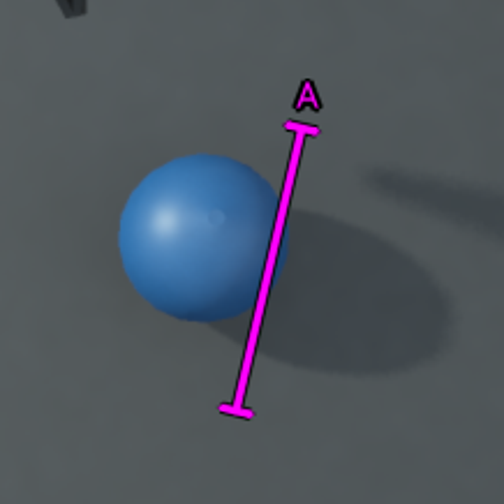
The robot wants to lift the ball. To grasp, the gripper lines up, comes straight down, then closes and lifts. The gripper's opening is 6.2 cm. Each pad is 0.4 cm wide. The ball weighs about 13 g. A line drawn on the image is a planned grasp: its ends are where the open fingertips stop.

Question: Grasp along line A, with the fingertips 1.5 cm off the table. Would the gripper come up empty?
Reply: Yes
